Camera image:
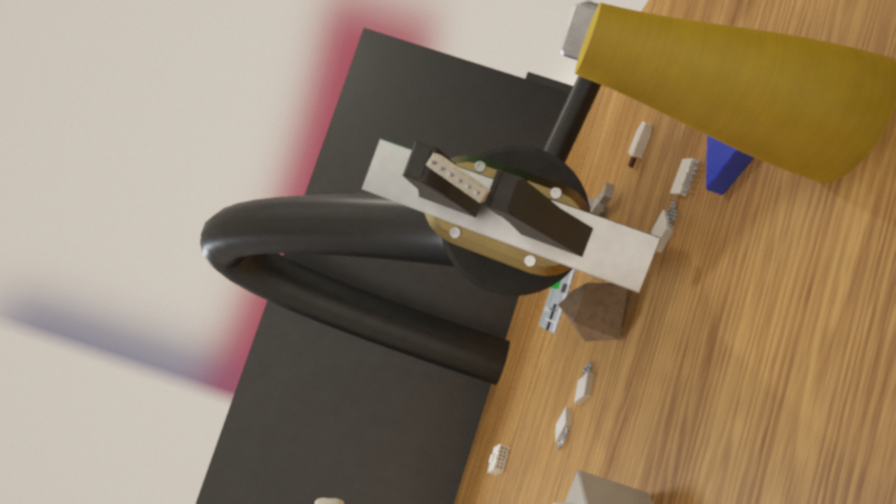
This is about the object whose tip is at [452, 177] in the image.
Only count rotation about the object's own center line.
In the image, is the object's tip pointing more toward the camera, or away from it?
Toward
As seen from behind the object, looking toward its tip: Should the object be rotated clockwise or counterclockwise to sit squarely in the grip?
Clockwise
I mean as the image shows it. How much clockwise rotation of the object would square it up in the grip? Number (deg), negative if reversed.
-15.2
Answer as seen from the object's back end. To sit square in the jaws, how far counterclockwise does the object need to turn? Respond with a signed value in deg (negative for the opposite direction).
-15.2
